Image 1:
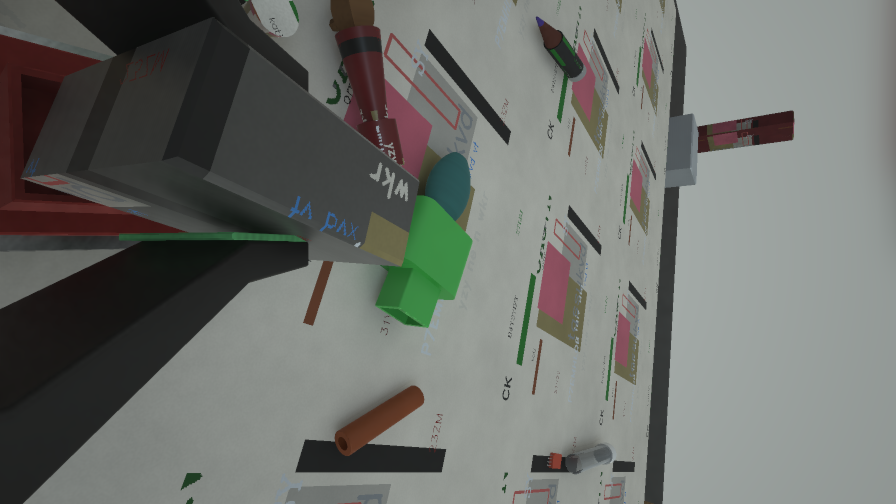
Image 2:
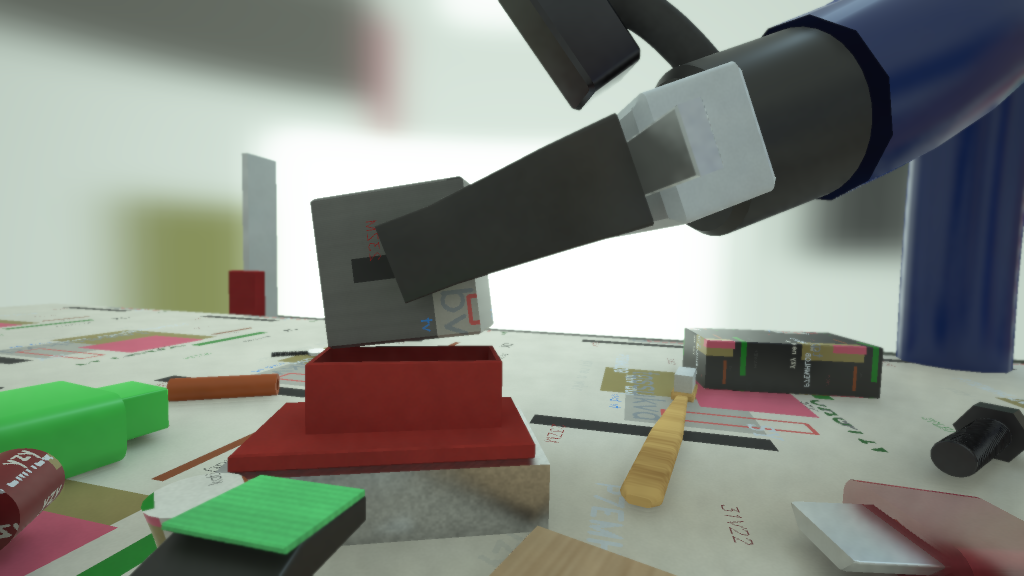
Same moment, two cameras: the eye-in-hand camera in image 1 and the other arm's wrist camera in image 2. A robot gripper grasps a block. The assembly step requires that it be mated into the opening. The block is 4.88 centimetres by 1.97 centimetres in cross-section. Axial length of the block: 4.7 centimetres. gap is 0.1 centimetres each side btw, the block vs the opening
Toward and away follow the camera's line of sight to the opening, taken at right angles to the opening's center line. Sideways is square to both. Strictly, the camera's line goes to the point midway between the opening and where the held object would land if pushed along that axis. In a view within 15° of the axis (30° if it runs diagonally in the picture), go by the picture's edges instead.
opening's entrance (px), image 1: (177, 154)
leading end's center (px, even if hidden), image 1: (180, 183)
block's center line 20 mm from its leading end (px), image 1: (235, 180)
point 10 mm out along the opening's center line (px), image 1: (196, 147)
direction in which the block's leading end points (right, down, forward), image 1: [-0.86, -0.04, 0.51]
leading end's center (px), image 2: (414, 337)
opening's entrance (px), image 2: (409, 353)
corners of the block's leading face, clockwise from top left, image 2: (333, 348), (360, 340), (490, 327), (479, 334)
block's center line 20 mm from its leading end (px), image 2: (407, 275)
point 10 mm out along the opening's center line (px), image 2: (410, 321)
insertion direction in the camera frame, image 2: [-0.02, 1.00, 0.06]
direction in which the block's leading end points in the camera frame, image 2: [0.12, 0.99, 0.02]
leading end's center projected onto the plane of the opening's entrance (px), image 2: (414, 348)
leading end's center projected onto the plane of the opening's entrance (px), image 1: (173, 185)

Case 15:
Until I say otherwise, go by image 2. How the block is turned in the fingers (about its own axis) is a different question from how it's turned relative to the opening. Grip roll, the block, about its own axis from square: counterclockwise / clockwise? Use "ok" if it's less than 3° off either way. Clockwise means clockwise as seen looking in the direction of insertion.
clockwise

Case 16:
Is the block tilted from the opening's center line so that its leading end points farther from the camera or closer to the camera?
closer

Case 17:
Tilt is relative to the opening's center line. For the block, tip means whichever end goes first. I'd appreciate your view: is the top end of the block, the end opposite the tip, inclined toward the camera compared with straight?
No

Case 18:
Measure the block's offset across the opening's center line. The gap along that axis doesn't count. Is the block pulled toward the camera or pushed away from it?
pushed

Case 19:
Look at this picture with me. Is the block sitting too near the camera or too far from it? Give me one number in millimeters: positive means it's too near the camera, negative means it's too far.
-7.1 mm

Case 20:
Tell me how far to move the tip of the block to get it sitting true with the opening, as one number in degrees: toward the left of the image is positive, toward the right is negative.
7.3°

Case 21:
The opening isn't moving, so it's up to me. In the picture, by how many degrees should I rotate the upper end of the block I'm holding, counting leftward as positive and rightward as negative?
-7.3°

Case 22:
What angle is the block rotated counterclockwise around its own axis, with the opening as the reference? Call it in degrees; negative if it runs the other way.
-17.7

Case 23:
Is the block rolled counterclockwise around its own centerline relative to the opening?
no
